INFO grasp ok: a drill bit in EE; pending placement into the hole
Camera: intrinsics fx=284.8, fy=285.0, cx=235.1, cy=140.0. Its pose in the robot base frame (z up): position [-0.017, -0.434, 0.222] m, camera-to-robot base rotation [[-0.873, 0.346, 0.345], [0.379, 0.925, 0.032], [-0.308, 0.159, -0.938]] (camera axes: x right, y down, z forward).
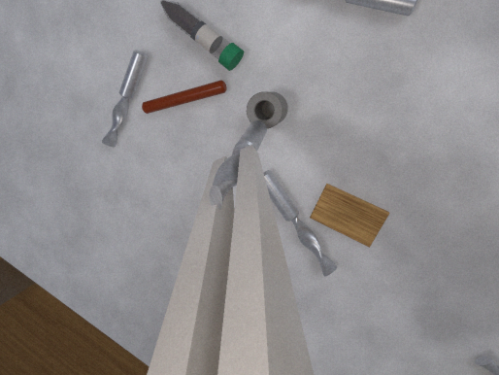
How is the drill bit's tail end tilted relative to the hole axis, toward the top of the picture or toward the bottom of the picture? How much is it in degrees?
11° down
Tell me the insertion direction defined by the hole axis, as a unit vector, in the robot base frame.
[0.00, 0.00, -1.00]
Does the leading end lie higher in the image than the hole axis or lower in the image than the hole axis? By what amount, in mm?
12.8 mm lower
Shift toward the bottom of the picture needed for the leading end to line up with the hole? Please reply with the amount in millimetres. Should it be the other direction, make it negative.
-12.8
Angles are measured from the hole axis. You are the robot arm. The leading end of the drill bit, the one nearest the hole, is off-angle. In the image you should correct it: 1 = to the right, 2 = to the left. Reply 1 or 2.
1
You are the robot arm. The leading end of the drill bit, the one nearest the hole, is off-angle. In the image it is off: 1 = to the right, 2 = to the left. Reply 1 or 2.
2
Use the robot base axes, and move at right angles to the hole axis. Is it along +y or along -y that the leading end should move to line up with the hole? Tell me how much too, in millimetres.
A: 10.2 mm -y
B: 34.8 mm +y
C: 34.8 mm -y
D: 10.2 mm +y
A
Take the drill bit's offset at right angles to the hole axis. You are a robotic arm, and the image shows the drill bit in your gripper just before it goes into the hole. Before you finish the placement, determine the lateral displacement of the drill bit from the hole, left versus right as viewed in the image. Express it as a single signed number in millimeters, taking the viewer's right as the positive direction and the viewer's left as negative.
-3.8 mm
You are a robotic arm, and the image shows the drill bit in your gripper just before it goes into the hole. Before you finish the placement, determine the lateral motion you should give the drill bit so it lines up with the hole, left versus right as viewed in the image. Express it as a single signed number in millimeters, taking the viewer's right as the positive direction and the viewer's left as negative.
+3.8 mm
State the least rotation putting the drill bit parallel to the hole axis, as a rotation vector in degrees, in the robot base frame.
[11, -2, 0]
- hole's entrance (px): [264, 110]
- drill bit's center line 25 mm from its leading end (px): [250, 141]
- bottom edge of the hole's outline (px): [263, 120]
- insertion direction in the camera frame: [0.31, -0.16, 0.94]
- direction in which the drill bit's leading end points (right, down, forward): [0.26, -0.35, 0.90]
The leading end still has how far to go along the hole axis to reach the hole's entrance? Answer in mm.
Hard to tell from nearly end-on: about 0 to 15 mm. A side view would settle it.
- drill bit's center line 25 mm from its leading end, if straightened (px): [248, 133]
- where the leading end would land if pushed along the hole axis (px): [258, 128]
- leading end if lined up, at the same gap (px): [263, 110]
